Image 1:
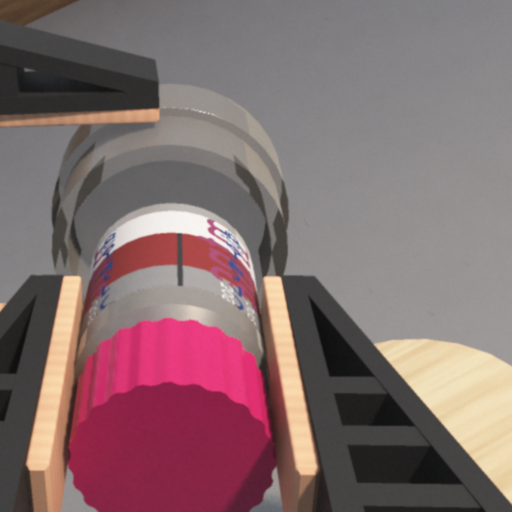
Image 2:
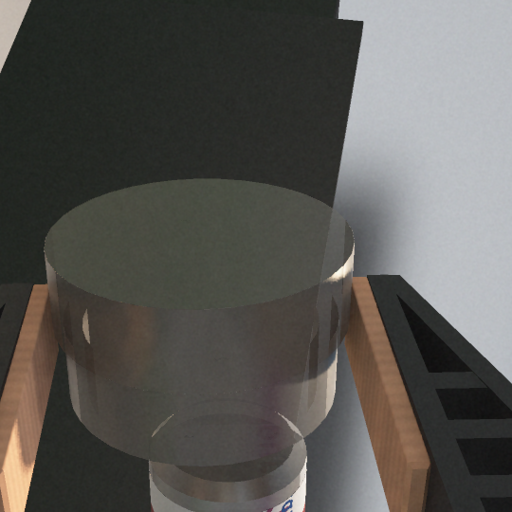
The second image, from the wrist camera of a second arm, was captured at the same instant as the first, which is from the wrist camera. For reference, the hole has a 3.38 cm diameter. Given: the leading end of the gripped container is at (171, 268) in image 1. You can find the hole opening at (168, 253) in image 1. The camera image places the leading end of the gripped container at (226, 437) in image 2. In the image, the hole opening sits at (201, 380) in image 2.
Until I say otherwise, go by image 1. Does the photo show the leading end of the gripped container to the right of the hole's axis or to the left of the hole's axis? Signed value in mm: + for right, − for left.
0.4
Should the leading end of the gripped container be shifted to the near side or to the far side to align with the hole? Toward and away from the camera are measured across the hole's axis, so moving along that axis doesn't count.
far side
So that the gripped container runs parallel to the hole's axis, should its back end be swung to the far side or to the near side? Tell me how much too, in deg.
0°
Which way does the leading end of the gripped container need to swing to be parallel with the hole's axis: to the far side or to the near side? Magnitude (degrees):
0°
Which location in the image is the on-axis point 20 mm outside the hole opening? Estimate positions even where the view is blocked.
(168, 321)
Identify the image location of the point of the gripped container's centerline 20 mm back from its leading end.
(171, 345)
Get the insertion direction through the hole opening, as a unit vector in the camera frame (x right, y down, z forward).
[0.06, -0.48, 0.87]
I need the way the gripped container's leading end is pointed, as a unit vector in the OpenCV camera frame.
[0.05, -0.48, 0.87]
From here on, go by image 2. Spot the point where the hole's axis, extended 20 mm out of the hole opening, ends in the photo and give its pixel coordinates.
(204, 485)
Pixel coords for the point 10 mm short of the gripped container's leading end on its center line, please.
(227, 488)
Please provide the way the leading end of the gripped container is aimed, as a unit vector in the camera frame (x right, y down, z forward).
[-0.03, -0.91, -0.42]
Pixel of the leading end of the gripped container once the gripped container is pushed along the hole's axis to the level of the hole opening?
(226, 377)
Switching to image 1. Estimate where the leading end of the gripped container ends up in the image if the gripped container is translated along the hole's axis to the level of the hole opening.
(171, 234)
